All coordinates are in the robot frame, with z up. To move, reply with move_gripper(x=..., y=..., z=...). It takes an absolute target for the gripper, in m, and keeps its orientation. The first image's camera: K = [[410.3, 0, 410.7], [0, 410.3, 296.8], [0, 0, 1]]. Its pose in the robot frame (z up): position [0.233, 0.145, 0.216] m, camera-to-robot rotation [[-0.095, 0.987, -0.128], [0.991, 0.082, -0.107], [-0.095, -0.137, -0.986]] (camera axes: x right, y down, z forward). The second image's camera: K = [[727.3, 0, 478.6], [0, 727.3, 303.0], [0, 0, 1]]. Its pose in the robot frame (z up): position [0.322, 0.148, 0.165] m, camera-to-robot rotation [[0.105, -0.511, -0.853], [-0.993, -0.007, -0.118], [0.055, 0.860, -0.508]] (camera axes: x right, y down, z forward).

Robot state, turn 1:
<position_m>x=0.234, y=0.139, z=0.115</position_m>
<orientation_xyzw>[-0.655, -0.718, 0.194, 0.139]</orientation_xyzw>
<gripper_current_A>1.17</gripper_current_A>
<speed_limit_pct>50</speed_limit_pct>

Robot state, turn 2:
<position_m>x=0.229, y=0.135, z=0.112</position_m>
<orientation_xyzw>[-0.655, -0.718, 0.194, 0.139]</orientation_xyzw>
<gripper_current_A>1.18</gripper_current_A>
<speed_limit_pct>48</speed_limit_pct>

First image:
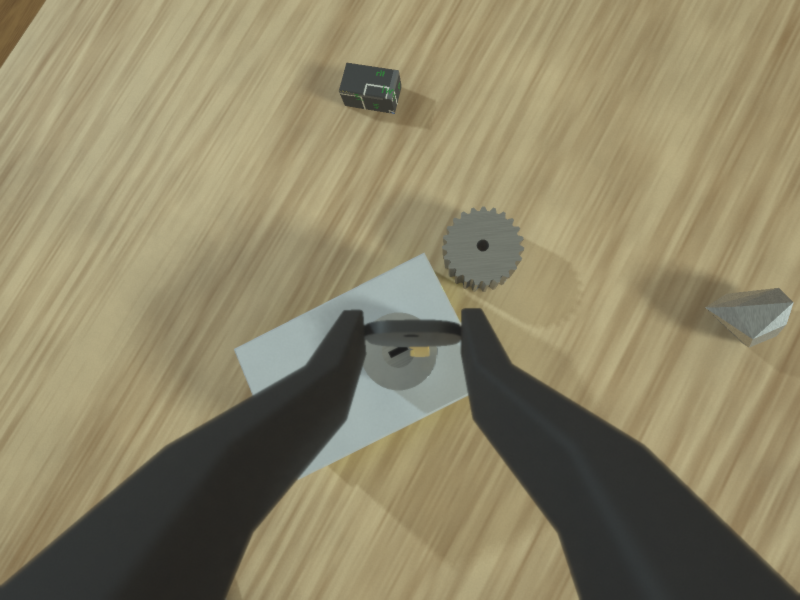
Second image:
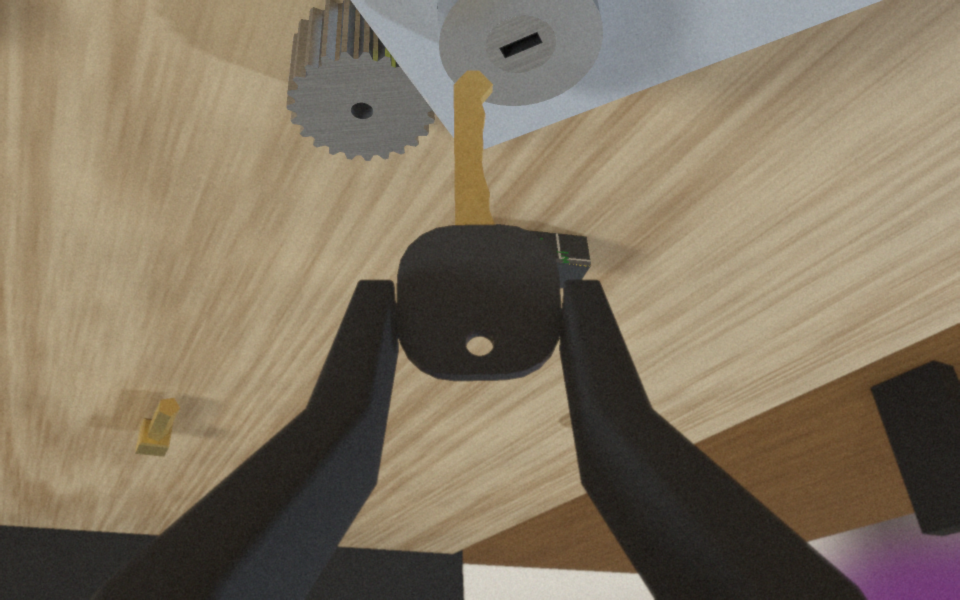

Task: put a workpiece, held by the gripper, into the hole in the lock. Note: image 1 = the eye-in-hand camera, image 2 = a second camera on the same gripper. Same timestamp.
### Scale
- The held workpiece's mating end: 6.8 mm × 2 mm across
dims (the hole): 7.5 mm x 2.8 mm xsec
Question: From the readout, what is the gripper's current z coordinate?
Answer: 0.112 m

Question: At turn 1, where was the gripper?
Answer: x=0.234, y=0.139, z=0.115

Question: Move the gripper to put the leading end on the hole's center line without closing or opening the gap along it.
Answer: move_gripper(x=0.229, y=0.126, z=0.112)

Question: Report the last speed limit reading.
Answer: 48%
